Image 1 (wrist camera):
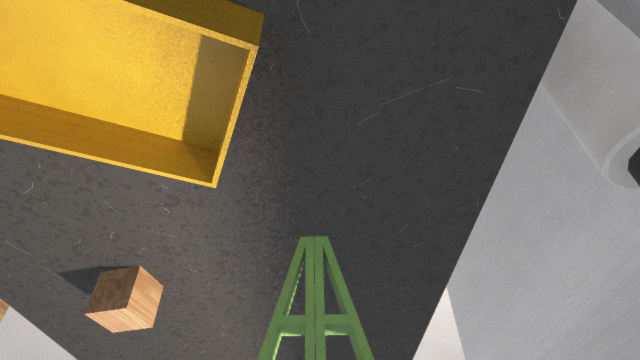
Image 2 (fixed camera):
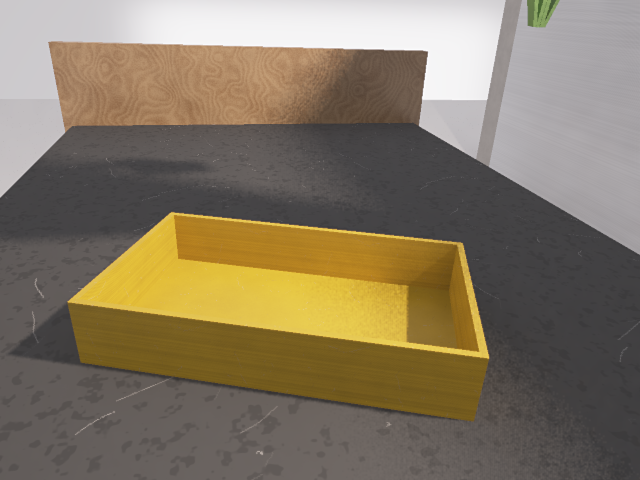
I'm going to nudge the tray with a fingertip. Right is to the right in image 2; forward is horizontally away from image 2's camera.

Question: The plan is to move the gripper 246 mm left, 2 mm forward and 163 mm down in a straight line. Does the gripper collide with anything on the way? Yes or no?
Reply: Yes
